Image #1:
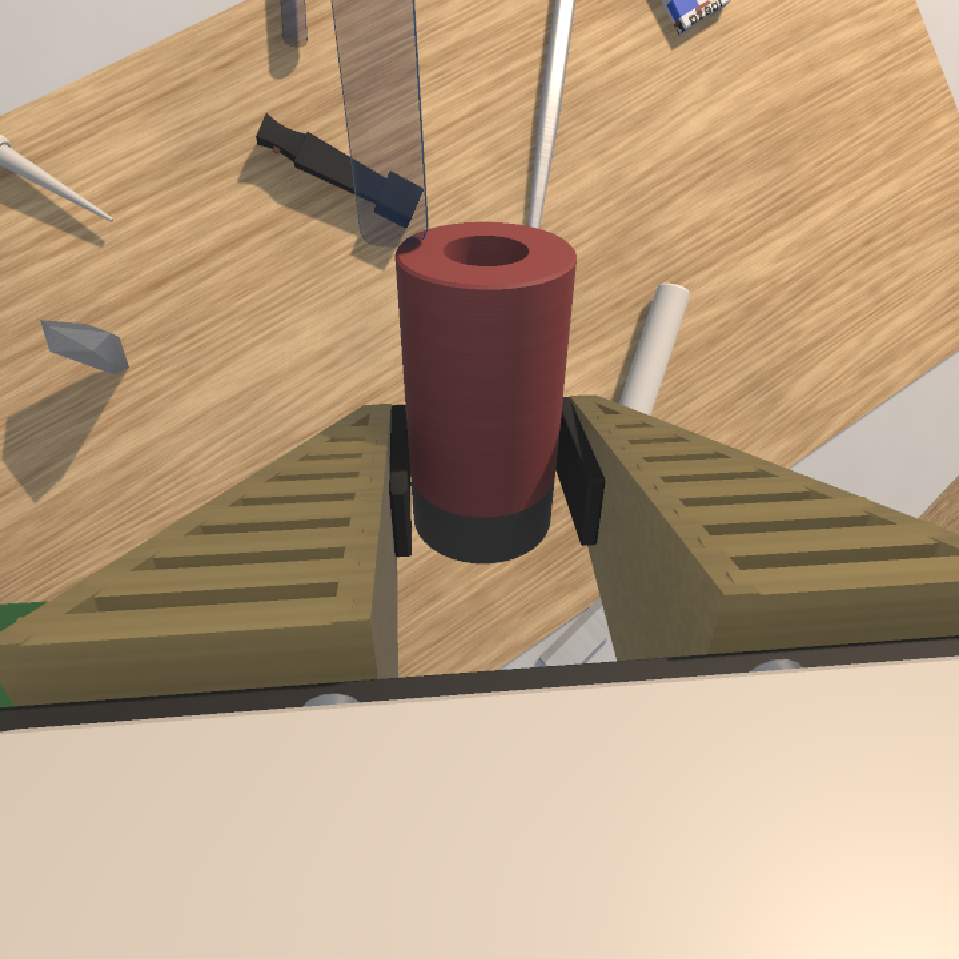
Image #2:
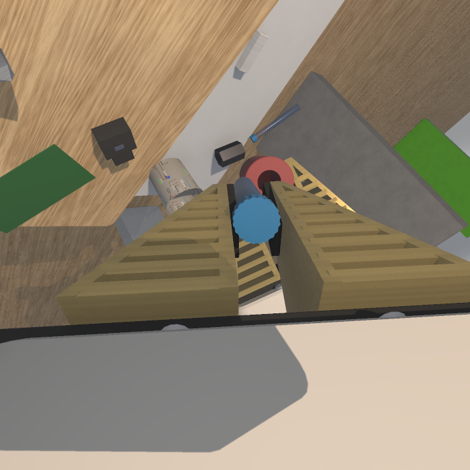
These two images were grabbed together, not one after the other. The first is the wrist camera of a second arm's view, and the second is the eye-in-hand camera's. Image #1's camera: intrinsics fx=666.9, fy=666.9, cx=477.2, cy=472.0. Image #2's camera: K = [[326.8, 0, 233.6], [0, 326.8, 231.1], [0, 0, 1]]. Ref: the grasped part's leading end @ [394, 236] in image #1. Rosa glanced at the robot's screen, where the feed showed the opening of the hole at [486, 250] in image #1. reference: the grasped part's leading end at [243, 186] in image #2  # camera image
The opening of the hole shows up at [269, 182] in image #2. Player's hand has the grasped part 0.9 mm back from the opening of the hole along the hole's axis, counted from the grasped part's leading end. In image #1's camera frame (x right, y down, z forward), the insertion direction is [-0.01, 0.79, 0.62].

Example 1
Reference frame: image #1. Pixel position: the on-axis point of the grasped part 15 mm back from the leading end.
[382, 108]
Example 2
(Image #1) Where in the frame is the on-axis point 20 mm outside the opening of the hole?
[488, 71]
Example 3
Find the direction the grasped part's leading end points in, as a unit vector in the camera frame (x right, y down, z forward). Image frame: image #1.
[0.02, 0.79, 0.61]
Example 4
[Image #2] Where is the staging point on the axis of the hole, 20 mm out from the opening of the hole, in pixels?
[276, 186]
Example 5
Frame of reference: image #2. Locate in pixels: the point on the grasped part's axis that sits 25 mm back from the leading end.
[246, 192]
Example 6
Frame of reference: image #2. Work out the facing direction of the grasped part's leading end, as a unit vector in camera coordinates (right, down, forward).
[-0.01, -0.24, 0.97]
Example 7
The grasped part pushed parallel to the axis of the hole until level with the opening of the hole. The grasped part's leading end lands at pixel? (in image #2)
[243, 186]
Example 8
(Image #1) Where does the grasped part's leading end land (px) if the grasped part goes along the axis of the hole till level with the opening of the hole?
[395, 243]
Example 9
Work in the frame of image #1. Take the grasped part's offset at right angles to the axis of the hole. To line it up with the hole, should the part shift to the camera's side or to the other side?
the camera's side
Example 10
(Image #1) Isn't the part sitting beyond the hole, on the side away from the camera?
Yes
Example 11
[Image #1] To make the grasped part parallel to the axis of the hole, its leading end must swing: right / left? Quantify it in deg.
1.3° left
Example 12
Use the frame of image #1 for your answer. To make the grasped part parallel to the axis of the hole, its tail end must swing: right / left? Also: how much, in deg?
1.3° right
